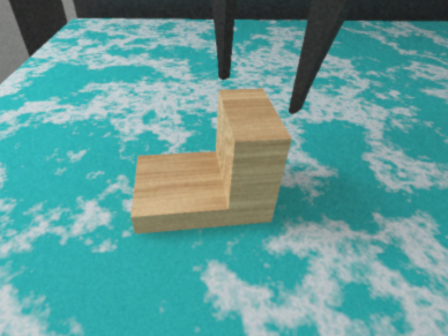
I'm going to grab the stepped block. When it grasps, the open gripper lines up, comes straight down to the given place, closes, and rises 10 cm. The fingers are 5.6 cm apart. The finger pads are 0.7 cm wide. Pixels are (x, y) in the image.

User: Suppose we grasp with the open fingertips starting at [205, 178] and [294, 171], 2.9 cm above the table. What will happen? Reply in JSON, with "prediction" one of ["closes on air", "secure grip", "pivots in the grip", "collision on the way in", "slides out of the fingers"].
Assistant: {"prediction": "secure grip"}
